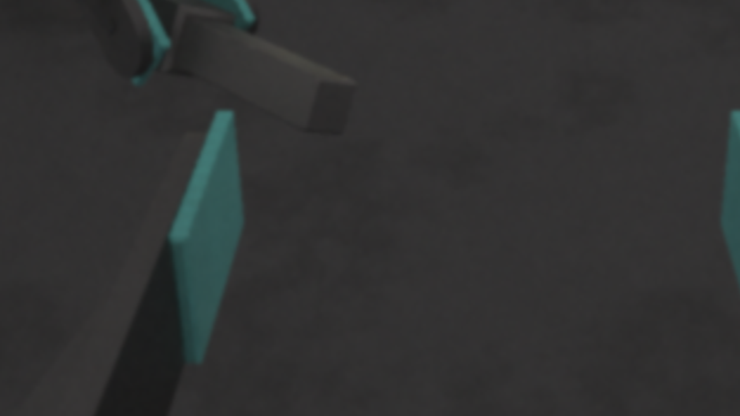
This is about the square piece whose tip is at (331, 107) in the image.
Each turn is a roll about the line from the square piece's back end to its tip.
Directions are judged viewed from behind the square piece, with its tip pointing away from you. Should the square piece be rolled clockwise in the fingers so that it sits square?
Yes
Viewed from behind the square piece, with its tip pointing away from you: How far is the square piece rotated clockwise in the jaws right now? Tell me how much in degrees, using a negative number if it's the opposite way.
-23
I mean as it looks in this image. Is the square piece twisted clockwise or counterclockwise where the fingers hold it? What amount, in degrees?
23° clockwise
